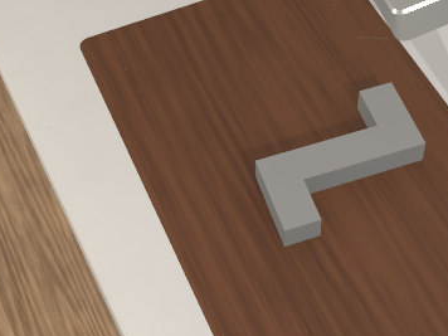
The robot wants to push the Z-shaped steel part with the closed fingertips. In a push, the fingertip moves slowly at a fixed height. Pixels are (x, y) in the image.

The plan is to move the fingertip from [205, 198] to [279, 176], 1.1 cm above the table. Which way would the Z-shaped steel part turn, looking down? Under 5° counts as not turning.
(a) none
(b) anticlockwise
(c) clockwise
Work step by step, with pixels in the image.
In the image, it goes mostly right.
The center of mass is at [340, 160].
The push's line passes through the center of mass.
Pushing right, through the center of mass, slides it with almost no turn.
Answer: a
